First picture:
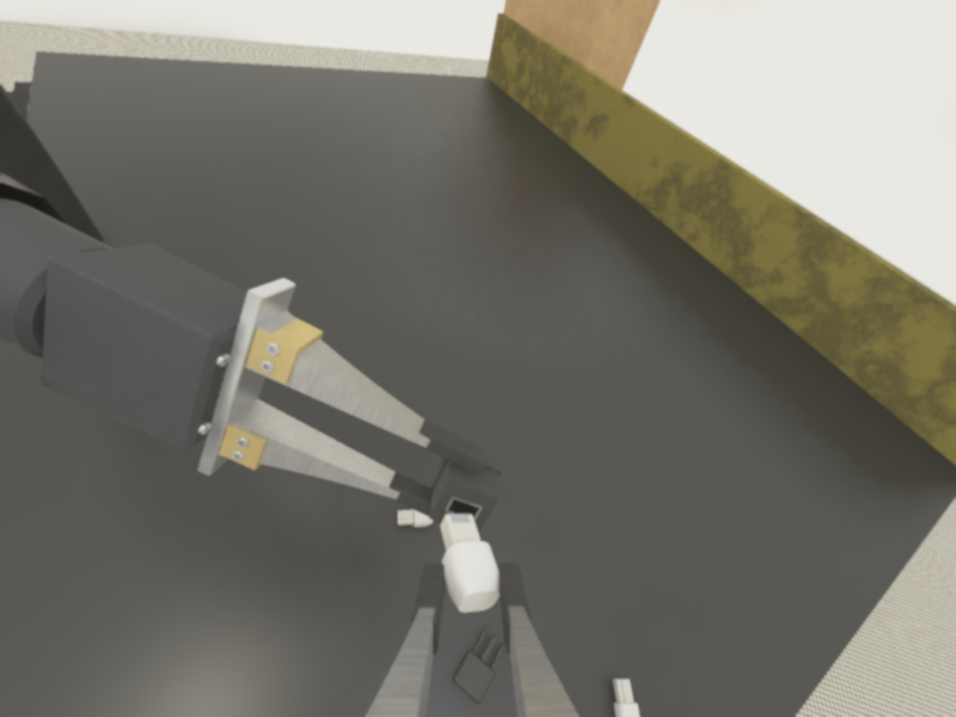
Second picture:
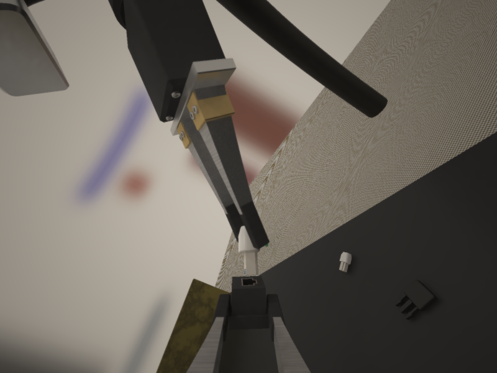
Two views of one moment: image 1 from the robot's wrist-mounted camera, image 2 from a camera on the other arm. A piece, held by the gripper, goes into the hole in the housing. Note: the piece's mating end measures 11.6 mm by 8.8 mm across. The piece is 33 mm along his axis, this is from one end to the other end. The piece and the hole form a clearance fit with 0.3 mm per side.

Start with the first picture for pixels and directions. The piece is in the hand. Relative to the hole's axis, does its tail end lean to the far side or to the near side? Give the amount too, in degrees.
5.7° to the far side

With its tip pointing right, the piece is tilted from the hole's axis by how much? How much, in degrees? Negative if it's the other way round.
-17.1

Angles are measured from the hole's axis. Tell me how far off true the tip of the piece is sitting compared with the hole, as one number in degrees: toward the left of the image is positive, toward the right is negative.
17.1°

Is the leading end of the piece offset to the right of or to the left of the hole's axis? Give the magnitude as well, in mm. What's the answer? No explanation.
2.8 mm left

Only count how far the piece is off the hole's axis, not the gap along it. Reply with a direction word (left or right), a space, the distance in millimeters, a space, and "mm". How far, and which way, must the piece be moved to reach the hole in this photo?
right 2.8 mm
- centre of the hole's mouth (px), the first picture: (463, 509)
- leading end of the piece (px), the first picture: (456, 519)
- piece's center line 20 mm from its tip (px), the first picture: (469, 566)
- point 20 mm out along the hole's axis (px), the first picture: (461, 550)
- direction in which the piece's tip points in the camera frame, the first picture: [-0.28, -0.50, 0.82]
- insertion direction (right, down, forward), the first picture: [0.00, -0.42, 0.91]
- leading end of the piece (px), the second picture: (250, 275)
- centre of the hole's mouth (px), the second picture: (247, 281)
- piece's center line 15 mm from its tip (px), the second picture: (249, 252)
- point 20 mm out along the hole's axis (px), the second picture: (247, 252)
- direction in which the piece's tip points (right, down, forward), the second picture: [0.04, 0.92, -0.40]
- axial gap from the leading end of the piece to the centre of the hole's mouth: 5.3 mm
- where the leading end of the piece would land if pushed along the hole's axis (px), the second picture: (250, 283)
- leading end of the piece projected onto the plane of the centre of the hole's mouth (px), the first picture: (456, 509)
